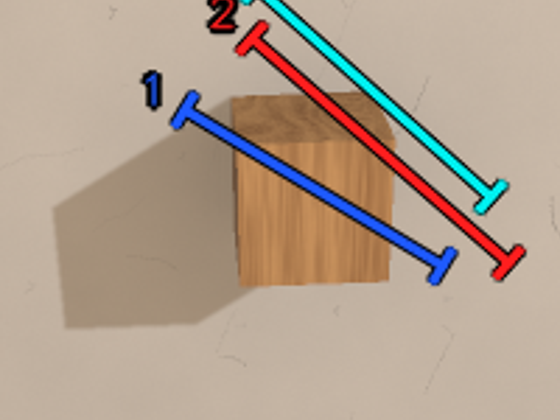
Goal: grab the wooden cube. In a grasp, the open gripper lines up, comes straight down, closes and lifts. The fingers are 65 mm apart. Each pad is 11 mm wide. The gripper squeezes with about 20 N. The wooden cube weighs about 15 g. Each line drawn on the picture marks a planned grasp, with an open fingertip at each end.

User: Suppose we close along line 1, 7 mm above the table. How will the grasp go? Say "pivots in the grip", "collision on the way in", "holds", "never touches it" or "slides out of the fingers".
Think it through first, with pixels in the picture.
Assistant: Open fingertips: (184, 110) and (442, 266)
Way in: clear.
The fingers overlap it by 22 mm from their tips.
Width at the pads: 37 mm
Once gripped, the pads press on it about 10° from head-on.
Weight: about 15 g
Center of mass: (307, 186), 2 mm horizontally from the middle of where it's gripped
The pads can hold that.
Answer: holds
